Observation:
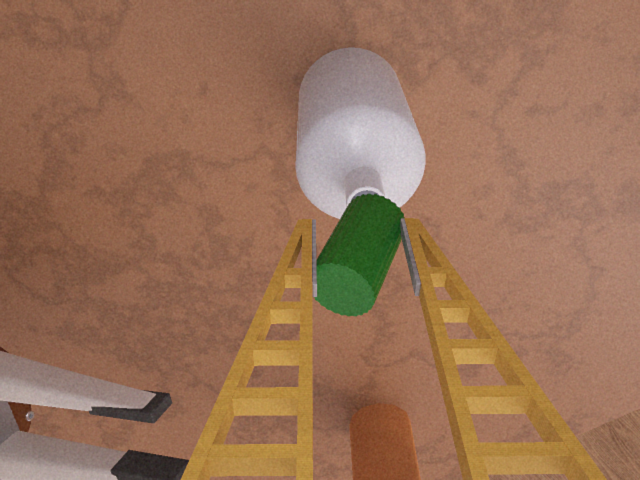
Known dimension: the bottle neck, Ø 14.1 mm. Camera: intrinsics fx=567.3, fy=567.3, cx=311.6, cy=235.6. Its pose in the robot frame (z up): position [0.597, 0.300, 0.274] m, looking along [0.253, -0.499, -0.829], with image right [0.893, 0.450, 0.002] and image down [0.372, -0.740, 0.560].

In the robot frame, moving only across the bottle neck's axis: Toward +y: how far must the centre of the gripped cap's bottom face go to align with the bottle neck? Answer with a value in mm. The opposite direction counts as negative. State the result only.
-12.2

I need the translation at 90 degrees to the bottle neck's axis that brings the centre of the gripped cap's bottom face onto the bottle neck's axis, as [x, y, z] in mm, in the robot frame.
[6.8, -12.2, 0.0]

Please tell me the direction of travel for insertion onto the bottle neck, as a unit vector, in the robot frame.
[0.00, 0.00, -1.00]

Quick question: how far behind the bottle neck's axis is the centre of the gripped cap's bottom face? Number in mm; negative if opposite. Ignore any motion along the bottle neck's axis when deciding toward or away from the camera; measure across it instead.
-13.8

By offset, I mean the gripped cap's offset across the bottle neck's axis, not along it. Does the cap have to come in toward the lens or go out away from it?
out

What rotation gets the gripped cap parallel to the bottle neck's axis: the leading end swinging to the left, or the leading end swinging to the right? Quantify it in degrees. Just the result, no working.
22.9° left

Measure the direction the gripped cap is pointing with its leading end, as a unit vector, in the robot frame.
[0.28, 0.27, -0.92]

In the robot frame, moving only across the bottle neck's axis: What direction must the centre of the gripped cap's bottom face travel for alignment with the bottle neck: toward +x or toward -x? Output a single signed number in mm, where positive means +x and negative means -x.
6.8

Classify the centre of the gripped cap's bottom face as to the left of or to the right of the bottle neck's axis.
Right

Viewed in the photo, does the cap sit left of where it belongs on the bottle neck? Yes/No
No
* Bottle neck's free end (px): x=366, y=204
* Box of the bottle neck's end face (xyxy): [346, 187, 386, 221]
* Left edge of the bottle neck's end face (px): x=346, y=207
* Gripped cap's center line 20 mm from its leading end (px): x=353, y=263
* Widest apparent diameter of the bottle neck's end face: 40 px
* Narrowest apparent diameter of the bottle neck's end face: 34 px
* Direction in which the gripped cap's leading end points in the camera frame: [0.37, -0.61, 0.70]
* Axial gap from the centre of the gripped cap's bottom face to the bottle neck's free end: 31.9 mm
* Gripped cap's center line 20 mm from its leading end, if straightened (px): x=382, y=260
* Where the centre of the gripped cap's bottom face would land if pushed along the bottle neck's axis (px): x=366, y=168
